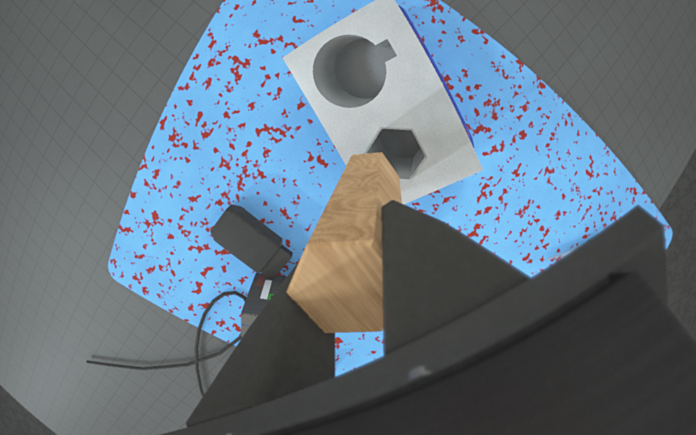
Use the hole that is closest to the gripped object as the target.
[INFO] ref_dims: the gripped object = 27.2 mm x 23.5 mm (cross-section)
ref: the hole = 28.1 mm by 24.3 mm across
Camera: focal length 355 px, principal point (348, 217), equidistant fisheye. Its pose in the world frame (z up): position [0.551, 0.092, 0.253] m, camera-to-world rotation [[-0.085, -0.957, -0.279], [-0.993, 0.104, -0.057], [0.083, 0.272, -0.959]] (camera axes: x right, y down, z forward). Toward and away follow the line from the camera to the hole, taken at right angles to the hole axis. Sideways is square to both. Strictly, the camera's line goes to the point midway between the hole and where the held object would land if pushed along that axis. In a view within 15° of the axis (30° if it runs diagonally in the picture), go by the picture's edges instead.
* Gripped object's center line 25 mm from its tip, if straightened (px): (358, 198)

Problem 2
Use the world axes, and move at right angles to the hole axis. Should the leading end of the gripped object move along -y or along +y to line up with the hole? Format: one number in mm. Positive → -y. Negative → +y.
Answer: 10.5

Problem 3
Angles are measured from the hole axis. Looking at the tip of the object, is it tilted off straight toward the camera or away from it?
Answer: Away

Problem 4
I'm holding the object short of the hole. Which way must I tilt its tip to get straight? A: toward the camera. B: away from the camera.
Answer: A

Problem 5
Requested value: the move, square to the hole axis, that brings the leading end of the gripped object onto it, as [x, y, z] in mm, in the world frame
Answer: [7.5, -10.5, 4.7]
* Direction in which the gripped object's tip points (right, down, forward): [0.11, -0.36, 0.93]
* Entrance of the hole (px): (395, 154)

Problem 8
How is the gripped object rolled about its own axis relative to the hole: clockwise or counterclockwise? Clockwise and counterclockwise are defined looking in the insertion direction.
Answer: Counterclockwise

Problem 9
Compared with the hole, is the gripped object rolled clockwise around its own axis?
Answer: No
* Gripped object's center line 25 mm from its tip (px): (366, 194)
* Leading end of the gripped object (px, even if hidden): (369, 178)

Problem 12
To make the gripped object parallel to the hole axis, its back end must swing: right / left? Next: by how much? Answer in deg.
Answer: 4 deg left

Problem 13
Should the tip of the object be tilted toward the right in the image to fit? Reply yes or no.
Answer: yes

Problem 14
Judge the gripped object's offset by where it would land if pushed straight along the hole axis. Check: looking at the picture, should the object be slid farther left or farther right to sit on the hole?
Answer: Farther right

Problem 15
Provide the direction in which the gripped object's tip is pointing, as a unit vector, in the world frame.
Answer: [0.08, -0.20, -0.98]

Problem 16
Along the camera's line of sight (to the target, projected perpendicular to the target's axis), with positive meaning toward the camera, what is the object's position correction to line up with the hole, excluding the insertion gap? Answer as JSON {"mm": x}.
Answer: {"mm": 12.1}

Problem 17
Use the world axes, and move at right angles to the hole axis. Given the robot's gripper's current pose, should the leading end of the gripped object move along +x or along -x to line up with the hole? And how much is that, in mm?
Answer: 7.5 mm +x
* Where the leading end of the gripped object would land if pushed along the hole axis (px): (373, 170)
